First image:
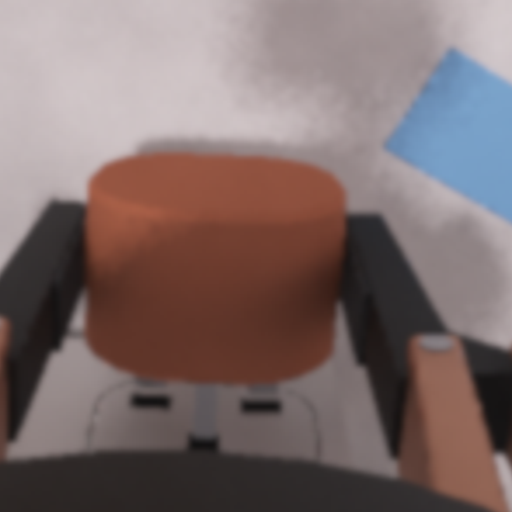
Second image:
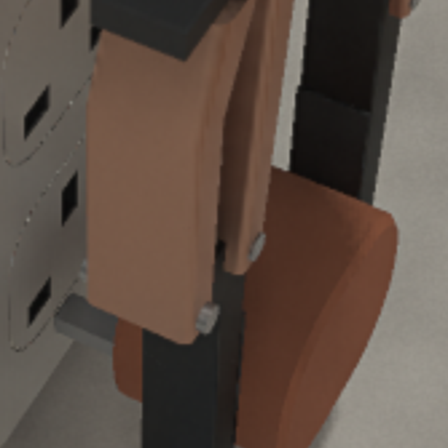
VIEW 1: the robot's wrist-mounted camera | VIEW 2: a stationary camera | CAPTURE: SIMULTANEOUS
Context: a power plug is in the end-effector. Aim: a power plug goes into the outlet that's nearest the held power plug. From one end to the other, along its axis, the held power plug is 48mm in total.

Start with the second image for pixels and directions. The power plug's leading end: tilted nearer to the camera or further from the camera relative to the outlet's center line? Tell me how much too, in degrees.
0°
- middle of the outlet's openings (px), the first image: x=204, y=427
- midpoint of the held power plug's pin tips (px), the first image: x=205, y=409
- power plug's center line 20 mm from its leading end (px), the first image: x=210, y=320
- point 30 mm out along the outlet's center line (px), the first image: x=211, y=293
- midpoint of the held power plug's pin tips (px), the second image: x=91, y=233
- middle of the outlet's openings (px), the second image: x=69, y=225
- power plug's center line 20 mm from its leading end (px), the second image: x=194, y=277
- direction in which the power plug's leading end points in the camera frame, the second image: [-0.87, -0.35, 0.35]
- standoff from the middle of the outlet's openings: 4.4 mm
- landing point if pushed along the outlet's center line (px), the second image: x=69, y=224
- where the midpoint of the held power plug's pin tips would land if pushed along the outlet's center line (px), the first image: x=204, y=427

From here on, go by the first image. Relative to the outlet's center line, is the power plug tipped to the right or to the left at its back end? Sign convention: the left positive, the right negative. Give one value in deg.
0

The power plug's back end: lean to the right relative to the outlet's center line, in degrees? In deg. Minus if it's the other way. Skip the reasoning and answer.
0
